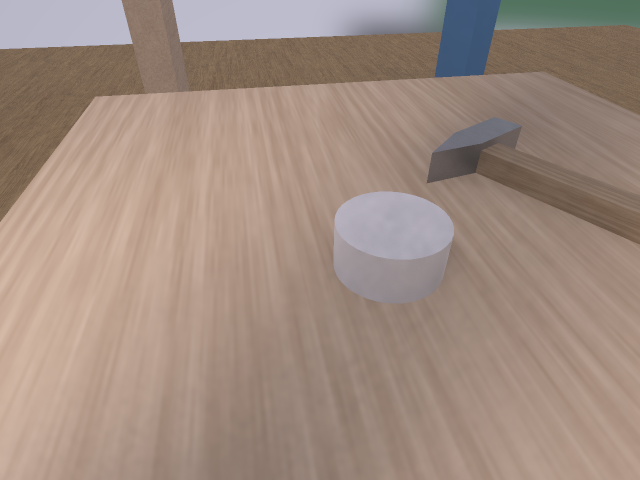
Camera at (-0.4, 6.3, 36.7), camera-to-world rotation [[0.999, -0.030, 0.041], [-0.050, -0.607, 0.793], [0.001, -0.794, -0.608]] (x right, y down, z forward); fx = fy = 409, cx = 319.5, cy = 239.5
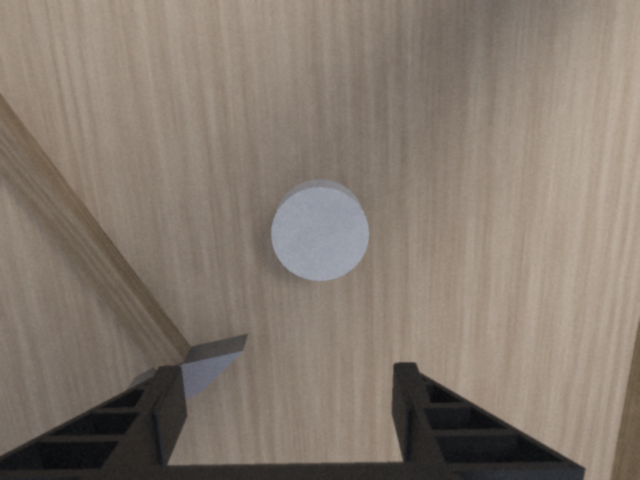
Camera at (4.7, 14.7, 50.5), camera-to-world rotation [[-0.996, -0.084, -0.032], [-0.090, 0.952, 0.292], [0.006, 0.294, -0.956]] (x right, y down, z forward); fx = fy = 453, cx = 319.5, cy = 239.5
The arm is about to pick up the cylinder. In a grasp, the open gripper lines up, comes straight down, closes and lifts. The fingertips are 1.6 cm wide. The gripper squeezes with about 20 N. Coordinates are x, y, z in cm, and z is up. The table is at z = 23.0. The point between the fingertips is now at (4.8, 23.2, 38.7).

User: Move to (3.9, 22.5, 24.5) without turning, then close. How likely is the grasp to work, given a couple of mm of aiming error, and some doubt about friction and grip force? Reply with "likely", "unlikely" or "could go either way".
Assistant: likely

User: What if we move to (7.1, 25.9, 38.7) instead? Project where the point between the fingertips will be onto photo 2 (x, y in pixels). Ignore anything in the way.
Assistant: (210, 456)

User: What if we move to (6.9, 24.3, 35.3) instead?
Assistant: (237, 357)
